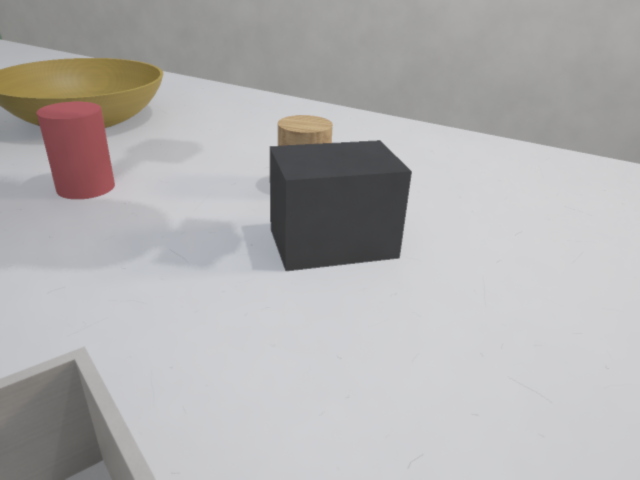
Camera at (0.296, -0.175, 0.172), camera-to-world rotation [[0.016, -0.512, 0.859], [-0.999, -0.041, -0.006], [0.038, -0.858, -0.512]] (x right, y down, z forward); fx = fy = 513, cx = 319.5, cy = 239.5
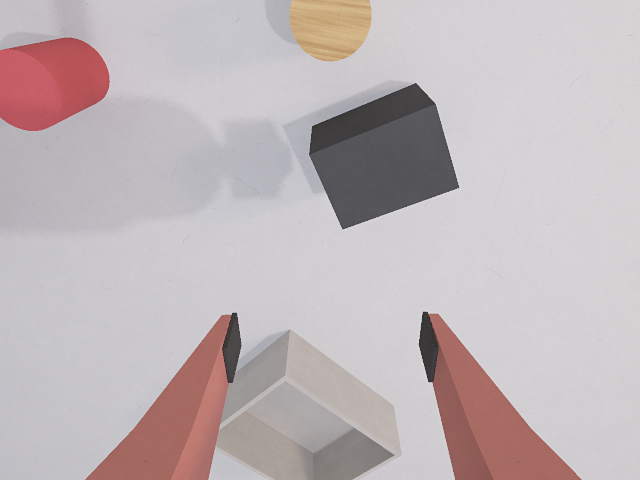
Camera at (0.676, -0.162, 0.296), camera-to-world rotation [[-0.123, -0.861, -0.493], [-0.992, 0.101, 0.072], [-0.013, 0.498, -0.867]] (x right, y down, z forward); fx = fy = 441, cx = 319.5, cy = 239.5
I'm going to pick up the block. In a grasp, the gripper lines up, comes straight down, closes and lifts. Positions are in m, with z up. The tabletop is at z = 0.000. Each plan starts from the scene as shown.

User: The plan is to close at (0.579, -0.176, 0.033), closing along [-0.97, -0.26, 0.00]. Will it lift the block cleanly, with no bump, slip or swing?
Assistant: Yes

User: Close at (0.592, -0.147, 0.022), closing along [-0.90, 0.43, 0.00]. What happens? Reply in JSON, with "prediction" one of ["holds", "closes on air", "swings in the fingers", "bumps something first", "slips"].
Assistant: {"prediction": "slips"}

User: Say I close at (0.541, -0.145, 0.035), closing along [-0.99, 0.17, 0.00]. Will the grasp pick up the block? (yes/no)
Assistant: no

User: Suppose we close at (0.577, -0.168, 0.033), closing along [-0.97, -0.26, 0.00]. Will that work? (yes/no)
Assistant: yes

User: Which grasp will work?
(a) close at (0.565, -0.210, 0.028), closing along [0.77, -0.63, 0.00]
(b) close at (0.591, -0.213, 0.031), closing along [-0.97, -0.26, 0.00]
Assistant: (b)

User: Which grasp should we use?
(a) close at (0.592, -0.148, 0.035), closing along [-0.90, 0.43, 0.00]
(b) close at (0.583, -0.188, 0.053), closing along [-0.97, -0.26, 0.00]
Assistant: (b)

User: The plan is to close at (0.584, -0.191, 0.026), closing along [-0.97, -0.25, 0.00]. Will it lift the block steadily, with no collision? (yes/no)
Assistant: yes

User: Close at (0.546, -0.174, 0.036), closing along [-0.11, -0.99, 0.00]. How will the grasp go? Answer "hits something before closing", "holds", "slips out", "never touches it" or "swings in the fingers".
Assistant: slips out
